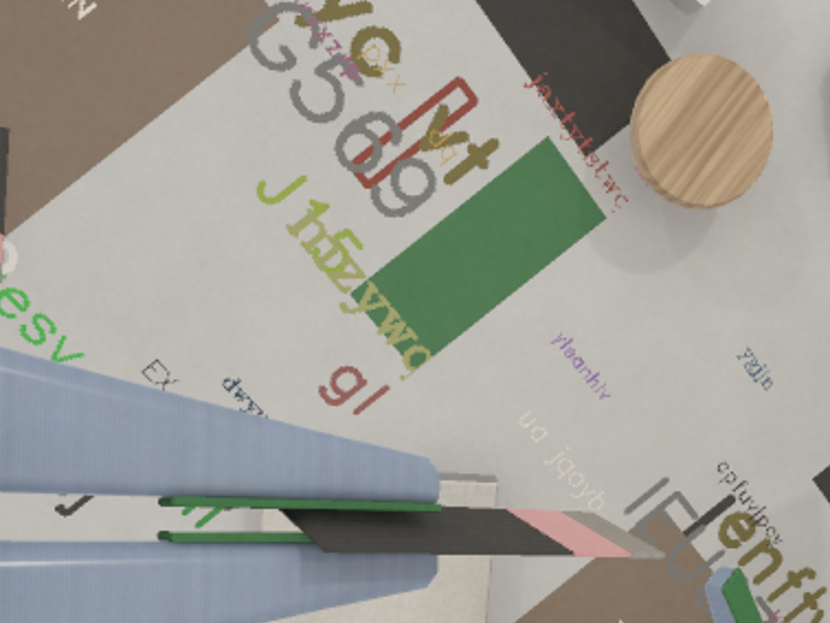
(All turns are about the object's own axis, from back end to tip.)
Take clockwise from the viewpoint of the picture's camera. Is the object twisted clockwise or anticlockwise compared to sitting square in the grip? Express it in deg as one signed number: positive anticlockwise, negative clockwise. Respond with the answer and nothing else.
-19

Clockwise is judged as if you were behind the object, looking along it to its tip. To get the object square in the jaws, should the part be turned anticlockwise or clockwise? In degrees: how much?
Anticlockwise, 19°
